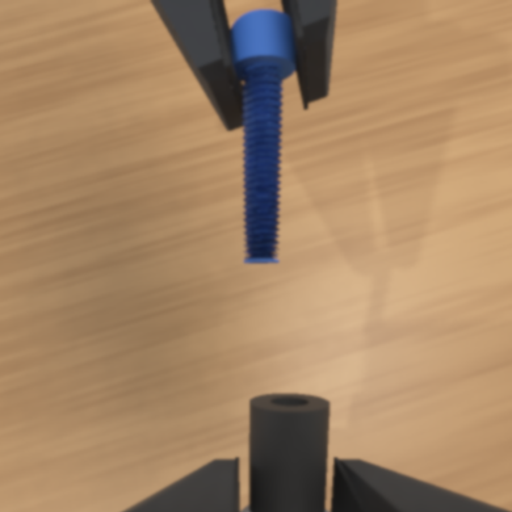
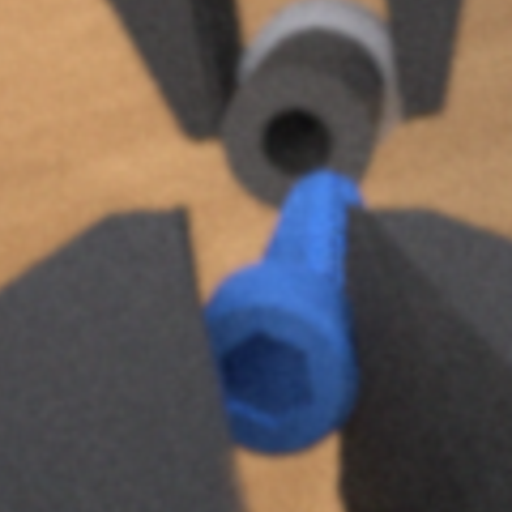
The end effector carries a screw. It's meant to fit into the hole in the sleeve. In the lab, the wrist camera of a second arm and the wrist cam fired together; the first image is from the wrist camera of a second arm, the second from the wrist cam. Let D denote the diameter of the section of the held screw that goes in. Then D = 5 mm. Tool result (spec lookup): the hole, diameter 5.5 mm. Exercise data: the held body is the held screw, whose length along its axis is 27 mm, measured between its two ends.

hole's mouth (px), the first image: (289, 401)
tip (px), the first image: (261, 263)
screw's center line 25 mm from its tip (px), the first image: (263, 43)
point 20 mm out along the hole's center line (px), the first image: (293, 255)
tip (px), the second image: (327, 210)
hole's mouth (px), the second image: (296, 142)
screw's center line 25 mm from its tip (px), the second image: (271, 363)
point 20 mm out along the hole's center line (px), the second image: (257, 228)
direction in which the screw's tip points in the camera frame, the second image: [0.23, -0.13, 0.96]
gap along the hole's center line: 19.0 mm
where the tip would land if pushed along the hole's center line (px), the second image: (352, 130)
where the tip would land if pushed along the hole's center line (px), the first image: (259, 402)

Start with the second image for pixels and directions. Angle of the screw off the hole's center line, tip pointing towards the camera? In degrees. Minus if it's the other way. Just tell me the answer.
-2

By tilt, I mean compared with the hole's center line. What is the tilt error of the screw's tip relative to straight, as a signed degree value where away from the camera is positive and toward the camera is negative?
+2°

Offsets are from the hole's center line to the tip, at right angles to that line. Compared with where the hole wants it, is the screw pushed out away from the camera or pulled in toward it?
Pulled in

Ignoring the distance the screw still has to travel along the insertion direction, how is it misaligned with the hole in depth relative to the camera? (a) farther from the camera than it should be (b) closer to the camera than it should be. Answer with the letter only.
b

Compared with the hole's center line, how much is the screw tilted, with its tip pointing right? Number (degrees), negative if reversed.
1

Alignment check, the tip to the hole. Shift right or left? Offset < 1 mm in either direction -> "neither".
left

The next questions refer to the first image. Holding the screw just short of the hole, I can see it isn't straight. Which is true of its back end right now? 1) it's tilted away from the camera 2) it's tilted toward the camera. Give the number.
2

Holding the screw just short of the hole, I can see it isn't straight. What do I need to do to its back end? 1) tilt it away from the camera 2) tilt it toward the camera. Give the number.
1
